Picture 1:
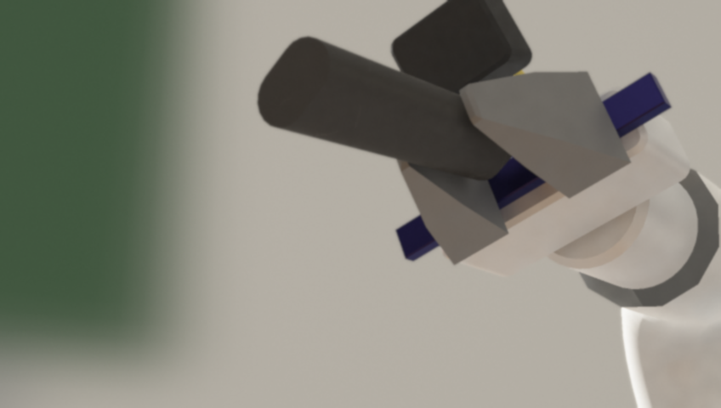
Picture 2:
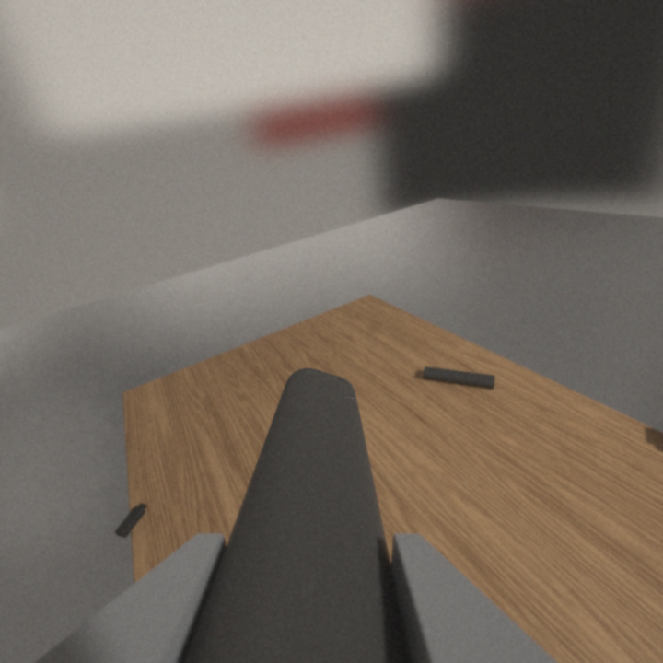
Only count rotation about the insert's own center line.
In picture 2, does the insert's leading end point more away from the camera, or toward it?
Away
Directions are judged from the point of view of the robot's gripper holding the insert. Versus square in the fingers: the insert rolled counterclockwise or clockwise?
Clockwise
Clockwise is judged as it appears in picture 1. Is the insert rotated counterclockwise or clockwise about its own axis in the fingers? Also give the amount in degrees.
Counterclockwise, 18°
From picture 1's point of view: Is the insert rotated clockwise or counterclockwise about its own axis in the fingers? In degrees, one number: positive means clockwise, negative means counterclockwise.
-18
